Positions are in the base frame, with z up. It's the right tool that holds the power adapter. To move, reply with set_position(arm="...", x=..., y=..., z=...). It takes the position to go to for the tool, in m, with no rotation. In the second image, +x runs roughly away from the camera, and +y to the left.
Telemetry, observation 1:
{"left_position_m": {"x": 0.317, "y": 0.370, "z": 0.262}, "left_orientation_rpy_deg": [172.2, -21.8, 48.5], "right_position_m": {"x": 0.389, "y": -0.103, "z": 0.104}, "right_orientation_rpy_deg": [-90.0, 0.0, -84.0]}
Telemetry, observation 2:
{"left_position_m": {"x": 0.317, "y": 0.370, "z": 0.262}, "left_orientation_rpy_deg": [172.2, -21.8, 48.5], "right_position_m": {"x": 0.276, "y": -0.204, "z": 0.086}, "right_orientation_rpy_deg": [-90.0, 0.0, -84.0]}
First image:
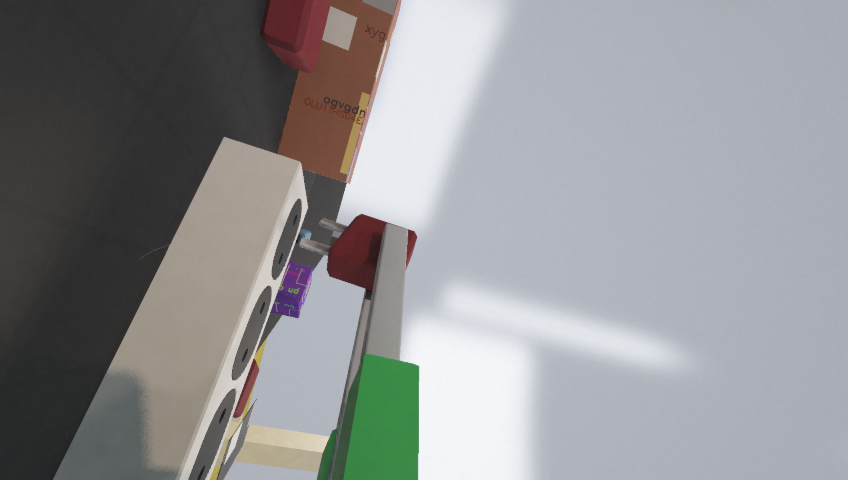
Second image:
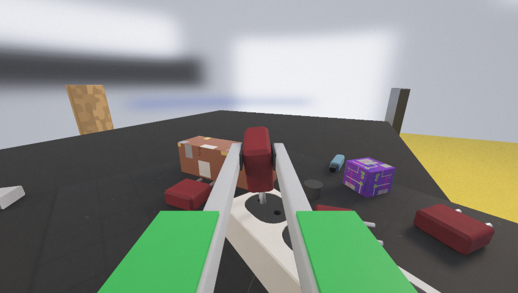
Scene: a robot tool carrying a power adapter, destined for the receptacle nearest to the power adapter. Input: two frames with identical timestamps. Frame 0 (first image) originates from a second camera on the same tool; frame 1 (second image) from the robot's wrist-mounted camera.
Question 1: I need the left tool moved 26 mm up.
set_position(arm="left", x=0.317, y=0.370, z=0.288)
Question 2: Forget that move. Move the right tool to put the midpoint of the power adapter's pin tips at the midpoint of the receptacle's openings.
set_position(arm="right", x=0.272, y=-0.209, z=0.077)
